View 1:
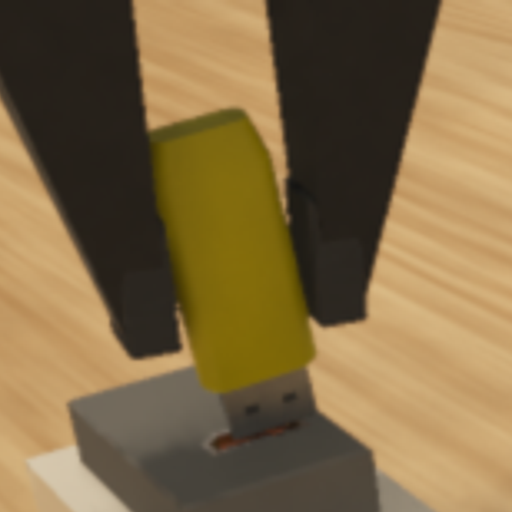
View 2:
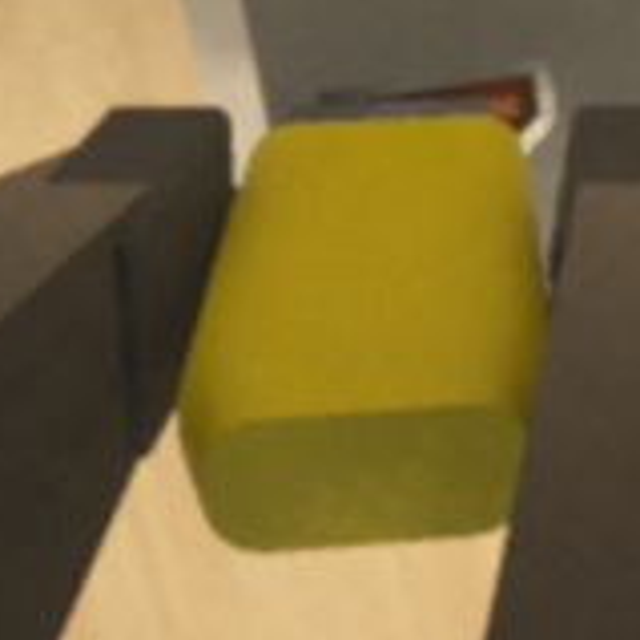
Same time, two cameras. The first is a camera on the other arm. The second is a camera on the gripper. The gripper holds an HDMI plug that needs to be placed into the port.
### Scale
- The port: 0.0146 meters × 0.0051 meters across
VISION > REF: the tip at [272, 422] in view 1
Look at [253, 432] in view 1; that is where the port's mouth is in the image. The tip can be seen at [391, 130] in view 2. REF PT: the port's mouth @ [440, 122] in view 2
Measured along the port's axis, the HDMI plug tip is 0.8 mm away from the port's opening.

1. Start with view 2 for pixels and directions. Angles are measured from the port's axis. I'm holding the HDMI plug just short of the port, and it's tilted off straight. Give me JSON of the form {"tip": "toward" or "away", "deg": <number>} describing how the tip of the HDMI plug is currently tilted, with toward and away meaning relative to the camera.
{"tip": "away", "deg": 3}

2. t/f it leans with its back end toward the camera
true

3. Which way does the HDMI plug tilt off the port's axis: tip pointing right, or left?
left

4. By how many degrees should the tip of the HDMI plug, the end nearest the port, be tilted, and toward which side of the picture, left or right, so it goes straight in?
5° to the right

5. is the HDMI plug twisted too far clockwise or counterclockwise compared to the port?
clockwise

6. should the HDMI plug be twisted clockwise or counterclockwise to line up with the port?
counterclockwise

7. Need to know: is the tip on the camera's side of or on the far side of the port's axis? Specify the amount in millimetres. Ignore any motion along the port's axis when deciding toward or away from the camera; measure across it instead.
1.3 mm to the far side
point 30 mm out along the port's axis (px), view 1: [221, 244]
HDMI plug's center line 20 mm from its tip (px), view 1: [241, 303]
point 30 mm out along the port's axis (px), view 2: [391, 314]
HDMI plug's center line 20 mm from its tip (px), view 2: [383, 242]
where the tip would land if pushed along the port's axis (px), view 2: [392, 126]
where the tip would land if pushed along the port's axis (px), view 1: [273, 427]
